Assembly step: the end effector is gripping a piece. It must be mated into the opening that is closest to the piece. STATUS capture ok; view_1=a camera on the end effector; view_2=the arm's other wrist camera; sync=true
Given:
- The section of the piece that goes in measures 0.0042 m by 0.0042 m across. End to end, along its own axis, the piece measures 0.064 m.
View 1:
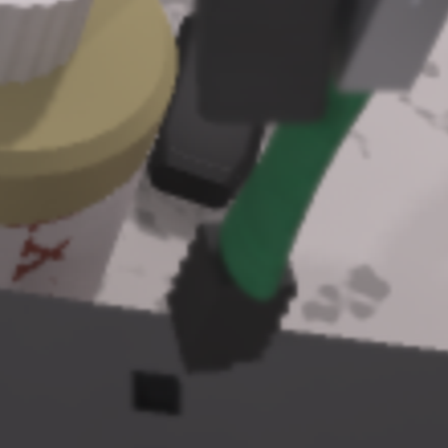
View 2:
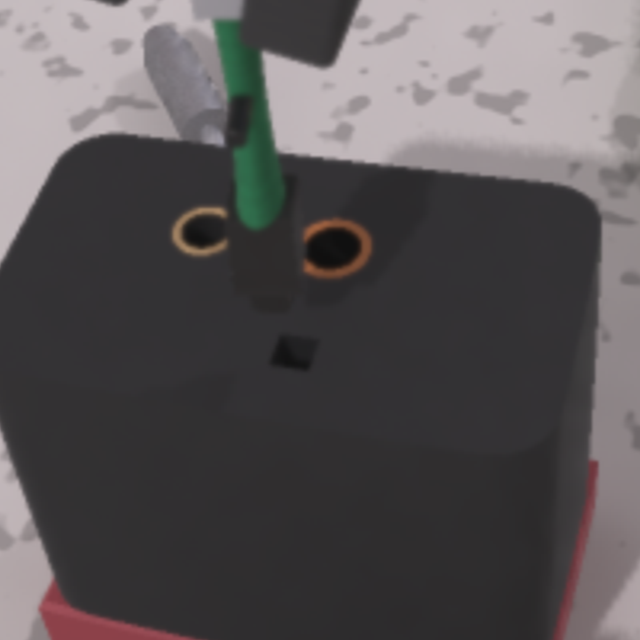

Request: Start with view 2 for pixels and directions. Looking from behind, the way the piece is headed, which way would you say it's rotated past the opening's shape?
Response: Counterclockwise.
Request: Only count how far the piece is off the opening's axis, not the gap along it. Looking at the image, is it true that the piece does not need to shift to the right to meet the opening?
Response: No
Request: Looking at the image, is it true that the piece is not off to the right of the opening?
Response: Yes
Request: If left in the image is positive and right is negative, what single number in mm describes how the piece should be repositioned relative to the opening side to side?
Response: -1.3 mm
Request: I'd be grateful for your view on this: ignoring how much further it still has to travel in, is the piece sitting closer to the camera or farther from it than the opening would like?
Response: farther
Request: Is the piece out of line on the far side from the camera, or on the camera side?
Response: On the far side from the camera, 1.7 mm.
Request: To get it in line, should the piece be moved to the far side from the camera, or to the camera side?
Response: To the camera side, 1.7 mm.
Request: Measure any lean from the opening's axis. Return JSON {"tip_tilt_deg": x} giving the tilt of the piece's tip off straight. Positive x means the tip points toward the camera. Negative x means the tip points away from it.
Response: {"tip_tilt_deg": 3}
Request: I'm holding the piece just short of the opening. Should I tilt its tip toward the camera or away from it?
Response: Away from the camera.
